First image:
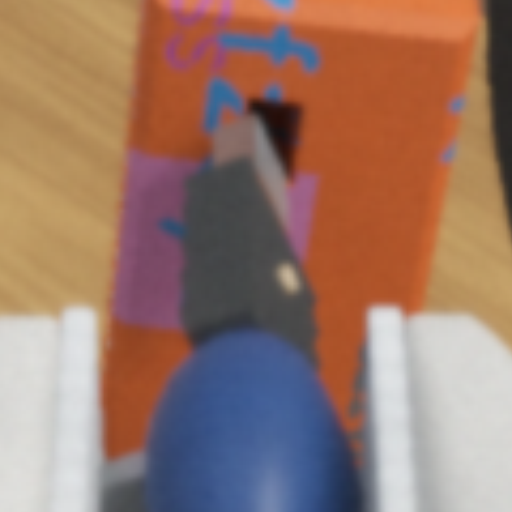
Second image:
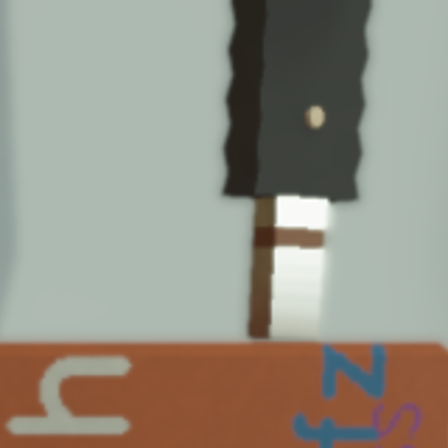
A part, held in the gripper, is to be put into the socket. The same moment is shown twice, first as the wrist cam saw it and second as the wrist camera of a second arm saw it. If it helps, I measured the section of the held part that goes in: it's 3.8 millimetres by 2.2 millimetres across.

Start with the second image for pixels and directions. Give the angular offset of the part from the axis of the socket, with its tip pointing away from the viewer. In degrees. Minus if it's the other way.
0
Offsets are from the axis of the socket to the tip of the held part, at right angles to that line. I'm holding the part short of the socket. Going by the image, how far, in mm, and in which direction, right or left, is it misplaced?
0.7 mm, left
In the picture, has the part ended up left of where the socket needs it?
Yes
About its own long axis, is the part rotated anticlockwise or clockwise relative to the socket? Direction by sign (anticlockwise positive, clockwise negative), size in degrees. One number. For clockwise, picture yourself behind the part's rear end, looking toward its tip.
30
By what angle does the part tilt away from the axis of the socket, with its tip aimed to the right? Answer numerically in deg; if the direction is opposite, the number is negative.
-1
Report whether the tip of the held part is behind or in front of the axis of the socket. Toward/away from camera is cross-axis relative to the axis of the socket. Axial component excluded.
Behind
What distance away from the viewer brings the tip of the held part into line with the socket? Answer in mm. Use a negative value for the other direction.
-0.8
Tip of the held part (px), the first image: [249, 152]
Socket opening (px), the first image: [269, 142]
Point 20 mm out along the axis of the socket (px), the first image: [270, 379]
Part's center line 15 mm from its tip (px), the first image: [252, 320]
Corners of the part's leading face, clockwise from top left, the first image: [212, 127], [255, 111], [286, 177], [244, 193]
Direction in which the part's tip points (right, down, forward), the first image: [-0.01, -0.59, 0.80]
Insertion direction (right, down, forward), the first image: [0.01, -0.61, 0.80]
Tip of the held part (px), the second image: [282, 339]
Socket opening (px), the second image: [294, 342]
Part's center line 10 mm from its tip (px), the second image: [292, 168]
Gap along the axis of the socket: 0.2 mm
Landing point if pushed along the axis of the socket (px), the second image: [282, 343]
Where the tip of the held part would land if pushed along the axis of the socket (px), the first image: [249, 150]
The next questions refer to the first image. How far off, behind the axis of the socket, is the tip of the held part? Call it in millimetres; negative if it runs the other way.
0.4
